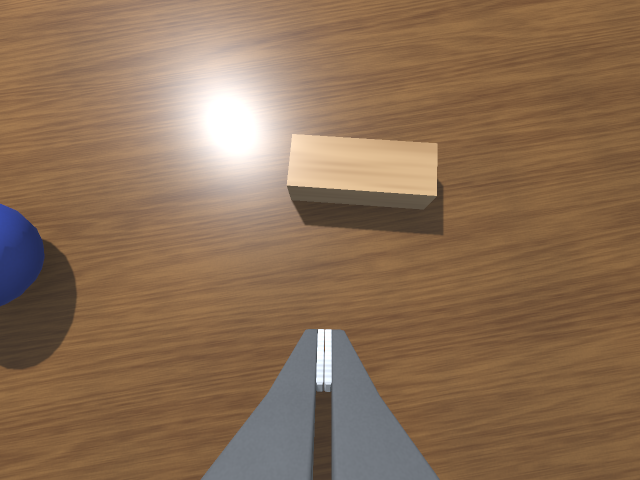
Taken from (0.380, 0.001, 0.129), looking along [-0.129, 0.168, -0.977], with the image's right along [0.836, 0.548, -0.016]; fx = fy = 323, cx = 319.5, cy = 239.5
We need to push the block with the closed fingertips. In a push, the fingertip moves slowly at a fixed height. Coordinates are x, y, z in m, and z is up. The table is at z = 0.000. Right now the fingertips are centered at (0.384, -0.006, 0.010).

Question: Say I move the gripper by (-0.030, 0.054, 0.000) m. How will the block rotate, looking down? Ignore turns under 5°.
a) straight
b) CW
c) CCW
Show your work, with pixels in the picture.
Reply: The push goes from (324, 333) to (336, 172).
In the picture, it goes mostly up.
The center of mass is at (360, 173).
The push's line passes left of the center of mass.
Pushing up, left of the center of mass, turns it clockwise.
Answer: b

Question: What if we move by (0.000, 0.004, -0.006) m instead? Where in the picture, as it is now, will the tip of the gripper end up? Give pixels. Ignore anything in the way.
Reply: (331, 321)
